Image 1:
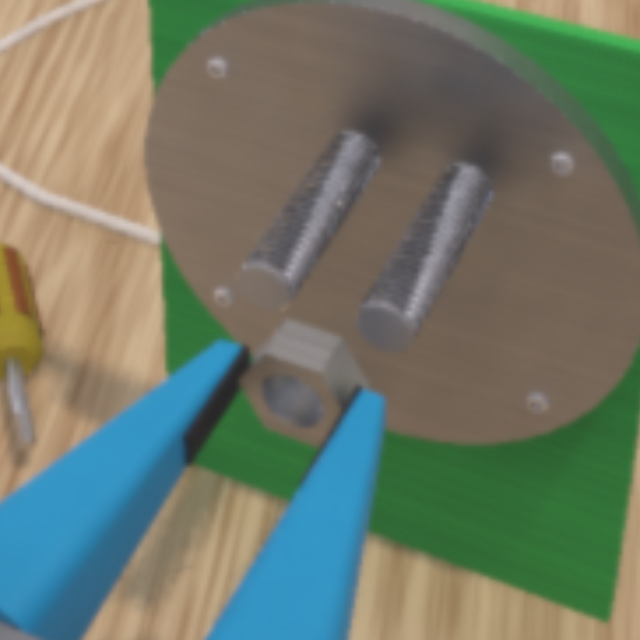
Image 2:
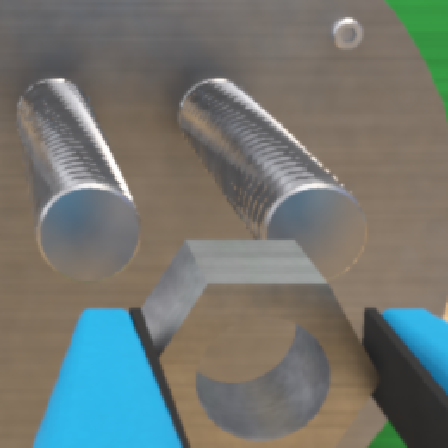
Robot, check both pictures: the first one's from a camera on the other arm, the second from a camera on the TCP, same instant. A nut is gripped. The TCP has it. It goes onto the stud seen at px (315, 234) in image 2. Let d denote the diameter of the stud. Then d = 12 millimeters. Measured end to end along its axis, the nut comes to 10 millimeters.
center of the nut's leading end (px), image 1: (314, 364)
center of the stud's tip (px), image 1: (383, 328)
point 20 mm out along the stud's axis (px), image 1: (341, 400)
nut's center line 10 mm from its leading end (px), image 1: (292, 400)
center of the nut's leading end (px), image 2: (235, 326)
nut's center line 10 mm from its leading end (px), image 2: (262, 378)
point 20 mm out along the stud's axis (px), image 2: (390, 323)
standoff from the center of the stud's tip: 8 mm
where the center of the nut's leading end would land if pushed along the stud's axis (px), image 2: (217, 292)
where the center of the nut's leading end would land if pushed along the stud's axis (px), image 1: (330, 337)
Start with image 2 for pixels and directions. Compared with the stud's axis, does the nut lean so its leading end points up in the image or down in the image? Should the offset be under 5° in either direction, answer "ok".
ok
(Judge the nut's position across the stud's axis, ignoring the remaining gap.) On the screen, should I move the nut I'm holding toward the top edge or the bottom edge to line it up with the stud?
top
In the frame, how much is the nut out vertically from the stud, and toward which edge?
7 mm, toward the bottom edge
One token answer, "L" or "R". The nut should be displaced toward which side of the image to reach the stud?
R
